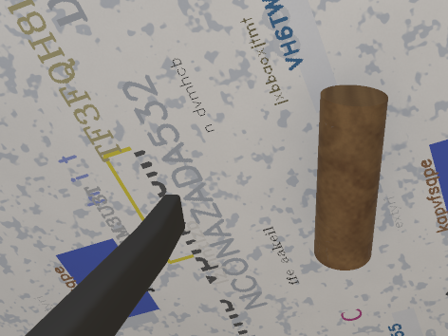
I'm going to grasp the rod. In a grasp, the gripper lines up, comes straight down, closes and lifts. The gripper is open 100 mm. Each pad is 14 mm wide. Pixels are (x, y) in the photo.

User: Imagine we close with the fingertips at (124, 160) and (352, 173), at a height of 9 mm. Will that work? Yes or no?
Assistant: No
